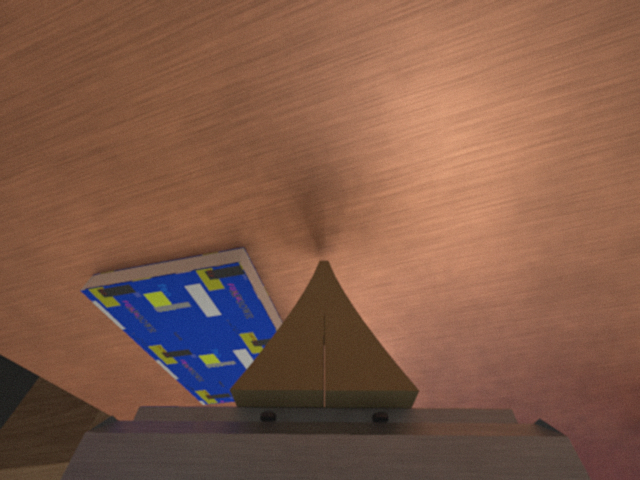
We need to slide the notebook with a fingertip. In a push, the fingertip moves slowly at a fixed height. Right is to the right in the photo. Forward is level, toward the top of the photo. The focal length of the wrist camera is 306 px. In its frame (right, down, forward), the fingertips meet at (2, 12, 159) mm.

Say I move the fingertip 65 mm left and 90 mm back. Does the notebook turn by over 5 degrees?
Yes
